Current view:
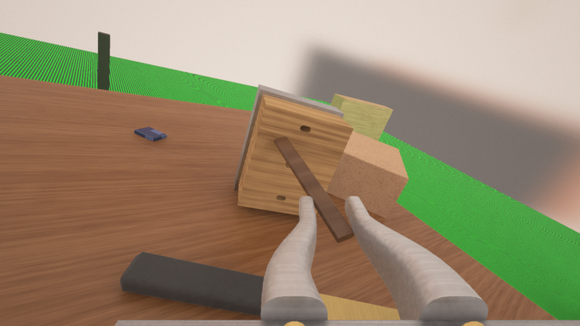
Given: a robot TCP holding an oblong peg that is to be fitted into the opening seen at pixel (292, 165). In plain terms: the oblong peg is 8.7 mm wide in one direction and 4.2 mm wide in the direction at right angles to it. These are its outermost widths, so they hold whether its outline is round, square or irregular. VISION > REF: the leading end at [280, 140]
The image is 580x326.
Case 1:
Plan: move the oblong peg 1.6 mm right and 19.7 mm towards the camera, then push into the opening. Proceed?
No. That move goes the wrong way. Tilt the oblong peg's rear end 10° left and 19° towards the camera, pivoting on its leading end. Turn it 19° clockwise, as seen from its rear end. Move the oblong peg 1.6 mm right and 19.7 mm away from the camera. Then slide it straight in.
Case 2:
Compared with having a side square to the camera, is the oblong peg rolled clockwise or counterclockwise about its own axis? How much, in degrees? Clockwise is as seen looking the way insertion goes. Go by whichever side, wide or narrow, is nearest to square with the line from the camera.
Clockwise, 29°
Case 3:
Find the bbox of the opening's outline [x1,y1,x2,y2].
[285, 161, 299, 169]
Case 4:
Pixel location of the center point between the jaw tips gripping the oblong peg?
[328, 203]
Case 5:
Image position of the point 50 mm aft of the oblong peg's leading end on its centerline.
[321, 201]
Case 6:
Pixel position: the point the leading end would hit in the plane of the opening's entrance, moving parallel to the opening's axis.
[280, 139]
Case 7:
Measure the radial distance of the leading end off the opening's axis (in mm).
19.8 mm
